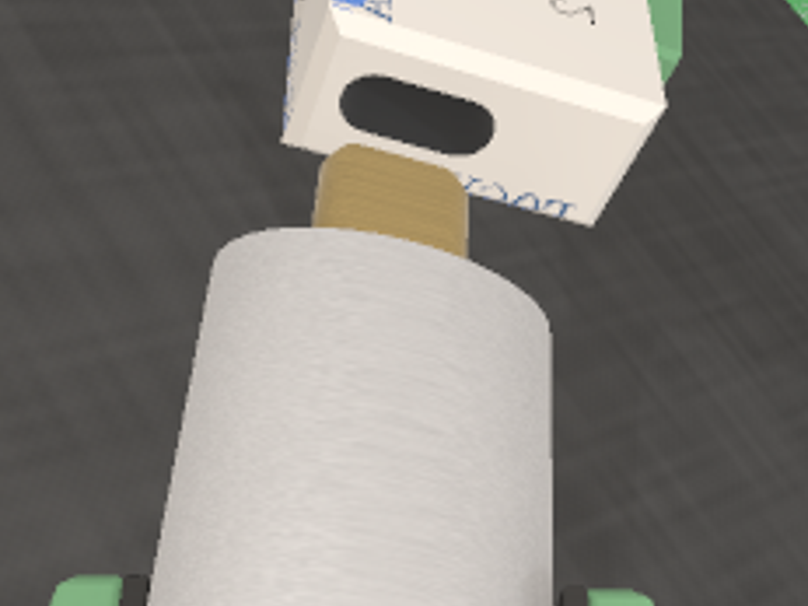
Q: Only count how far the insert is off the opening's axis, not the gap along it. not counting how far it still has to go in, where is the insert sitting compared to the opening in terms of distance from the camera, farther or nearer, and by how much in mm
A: nearer, 1.2 mm
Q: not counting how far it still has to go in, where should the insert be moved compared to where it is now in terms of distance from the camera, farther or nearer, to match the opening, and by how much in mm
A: farther, 1.2 mm
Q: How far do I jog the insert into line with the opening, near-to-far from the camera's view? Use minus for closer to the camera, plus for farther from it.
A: +1.2 mm
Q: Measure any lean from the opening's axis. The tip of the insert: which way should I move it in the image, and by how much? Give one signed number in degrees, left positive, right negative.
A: 3.1°
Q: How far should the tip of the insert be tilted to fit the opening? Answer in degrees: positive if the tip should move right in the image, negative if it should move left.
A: -3.1°
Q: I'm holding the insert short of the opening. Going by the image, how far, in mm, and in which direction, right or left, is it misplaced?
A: 2.2 mm, left
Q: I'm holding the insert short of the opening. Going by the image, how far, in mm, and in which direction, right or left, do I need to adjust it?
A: 2.2 mm, right
